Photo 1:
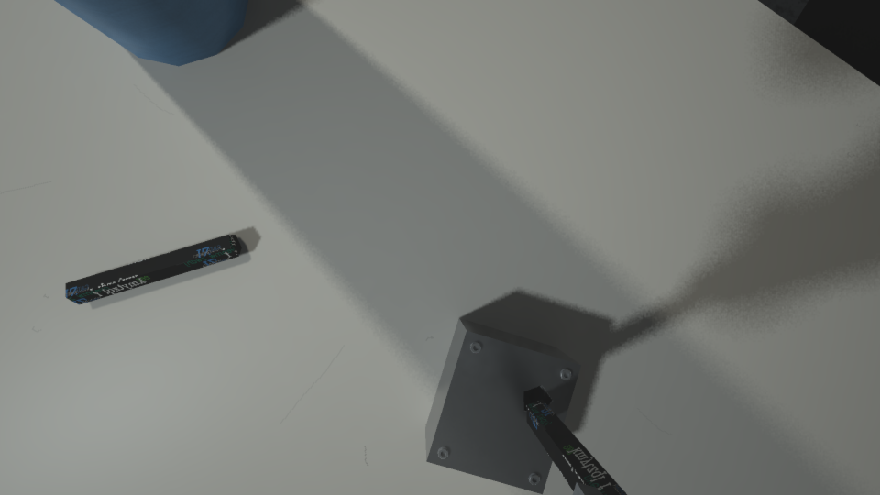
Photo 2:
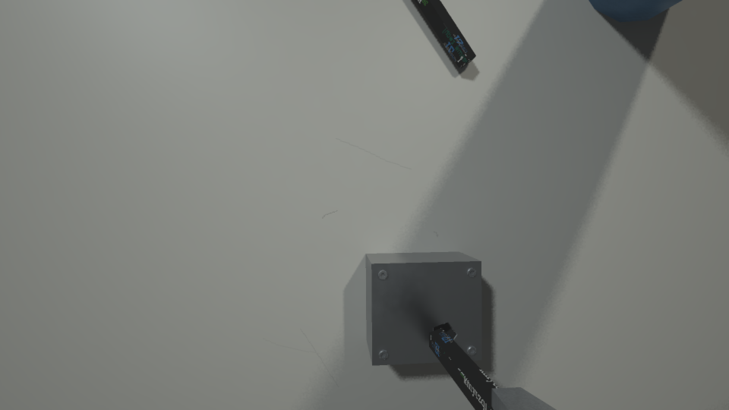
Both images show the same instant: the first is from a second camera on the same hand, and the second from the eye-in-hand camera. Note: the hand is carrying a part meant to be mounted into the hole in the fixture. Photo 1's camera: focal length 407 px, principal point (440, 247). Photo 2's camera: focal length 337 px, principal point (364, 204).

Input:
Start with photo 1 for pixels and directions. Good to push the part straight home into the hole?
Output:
No. Shift the part 4 mm up in the image. Then push it straight in.
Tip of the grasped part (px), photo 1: (537, 412)
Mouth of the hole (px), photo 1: (536, 400)
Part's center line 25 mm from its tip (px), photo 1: (558, 439)
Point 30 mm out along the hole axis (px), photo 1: (562, 433)
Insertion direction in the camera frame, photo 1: [-0.05, 0.00, 1.00]
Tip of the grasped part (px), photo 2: (438, 338)
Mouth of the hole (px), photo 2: (444, 335)
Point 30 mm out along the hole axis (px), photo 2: (467, 363)
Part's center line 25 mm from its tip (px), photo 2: (457, 362)
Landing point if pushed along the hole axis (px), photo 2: (436, 336)
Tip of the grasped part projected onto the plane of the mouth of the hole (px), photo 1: (535, 410)
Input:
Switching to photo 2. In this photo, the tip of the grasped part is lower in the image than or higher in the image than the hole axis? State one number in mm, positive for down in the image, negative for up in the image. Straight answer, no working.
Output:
1
